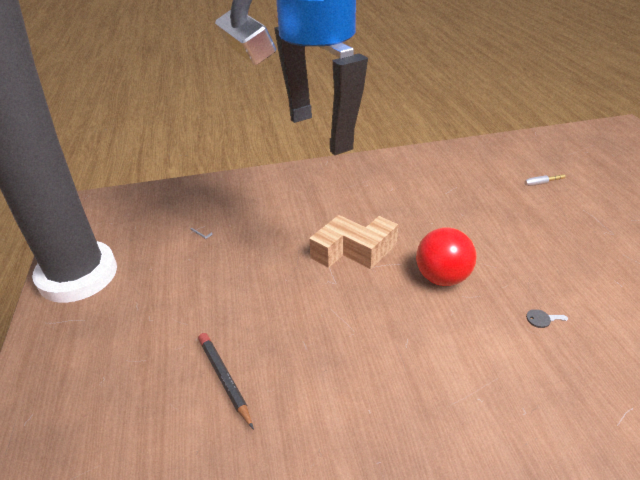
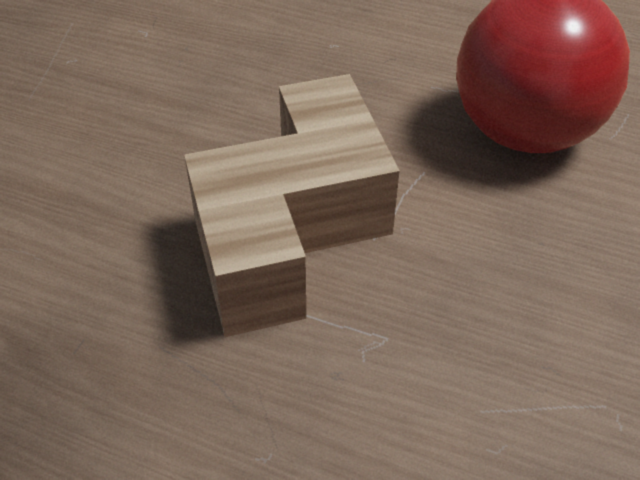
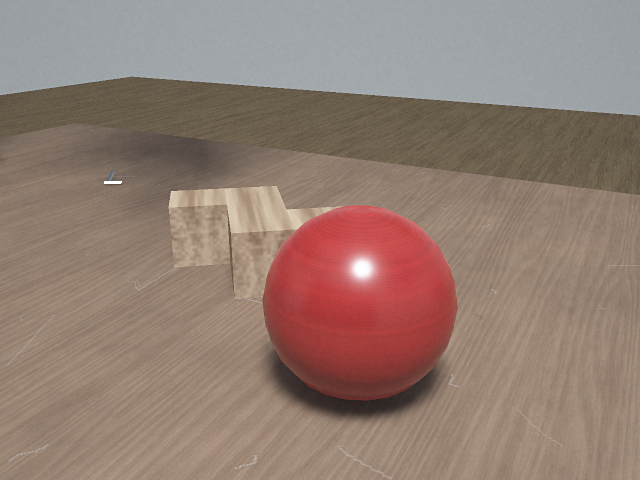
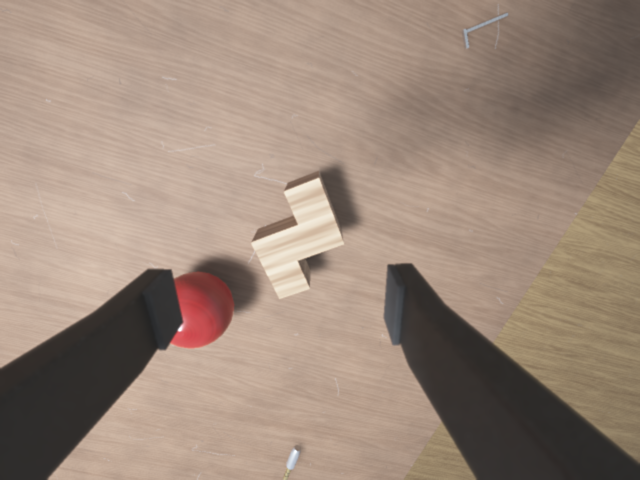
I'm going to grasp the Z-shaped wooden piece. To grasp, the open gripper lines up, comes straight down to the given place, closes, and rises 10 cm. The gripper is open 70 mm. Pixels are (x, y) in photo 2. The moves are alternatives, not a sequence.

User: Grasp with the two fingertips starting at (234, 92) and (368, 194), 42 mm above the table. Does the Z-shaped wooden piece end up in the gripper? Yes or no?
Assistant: No

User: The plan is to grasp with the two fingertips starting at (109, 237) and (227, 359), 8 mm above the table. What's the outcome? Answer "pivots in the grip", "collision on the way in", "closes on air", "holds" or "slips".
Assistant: slips

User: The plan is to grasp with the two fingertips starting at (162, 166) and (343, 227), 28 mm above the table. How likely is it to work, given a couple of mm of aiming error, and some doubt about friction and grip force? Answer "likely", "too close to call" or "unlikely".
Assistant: likely

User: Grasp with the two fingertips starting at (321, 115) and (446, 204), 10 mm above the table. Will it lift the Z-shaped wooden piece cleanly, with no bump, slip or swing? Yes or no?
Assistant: No

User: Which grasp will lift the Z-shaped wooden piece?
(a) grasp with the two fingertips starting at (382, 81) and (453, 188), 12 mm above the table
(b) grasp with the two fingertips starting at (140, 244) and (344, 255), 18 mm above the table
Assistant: (b)

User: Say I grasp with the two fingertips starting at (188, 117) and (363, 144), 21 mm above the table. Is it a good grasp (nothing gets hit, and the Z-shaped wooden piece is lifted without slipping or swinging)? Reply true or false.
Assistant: false

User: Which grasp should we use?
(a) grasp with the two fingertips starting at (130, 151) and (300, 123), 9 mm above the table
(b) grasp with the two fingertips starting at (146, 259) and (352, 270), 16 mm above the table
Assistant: (b)
